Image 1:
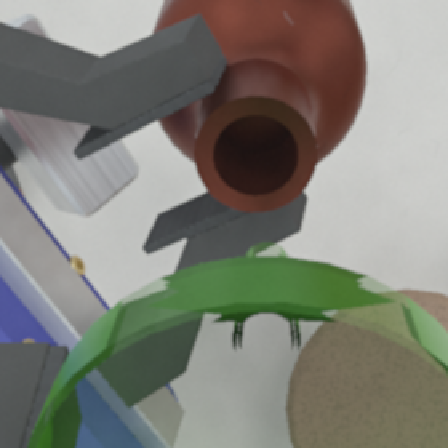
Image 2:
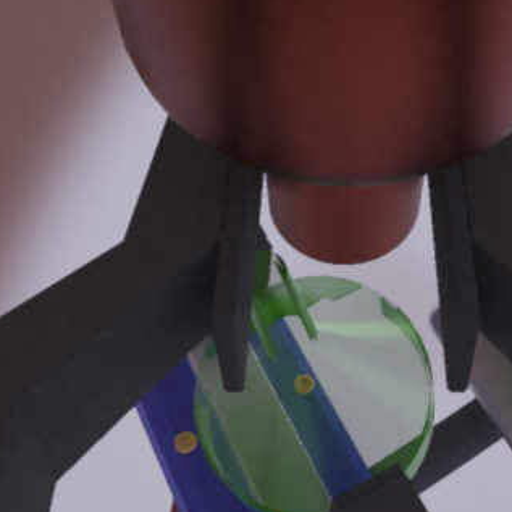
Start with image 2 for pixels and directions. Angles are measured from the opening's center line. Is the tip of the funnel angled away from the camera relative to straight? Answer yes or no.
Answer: no

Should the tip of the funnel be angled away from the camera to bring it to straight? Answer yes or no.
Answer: yes

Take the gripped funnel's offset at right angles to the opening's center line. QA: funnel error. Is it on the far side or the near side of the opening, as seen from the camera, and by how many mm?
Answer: Near side, 3.5 mm

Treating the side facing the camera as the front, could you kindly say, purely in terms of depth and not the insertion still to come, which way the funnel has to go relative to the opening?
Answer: Toward the back

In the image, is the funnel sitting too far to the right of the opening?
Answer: No

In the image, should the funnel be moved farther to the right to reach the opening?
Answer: Yes

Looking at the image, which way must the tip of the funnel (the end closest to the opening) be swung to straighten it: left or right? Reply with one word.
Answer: right

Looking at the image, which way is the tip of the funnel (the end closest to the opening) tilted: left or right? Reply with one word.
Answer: left

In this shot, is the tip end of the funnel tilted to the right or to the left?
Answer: It's tilted to the left.
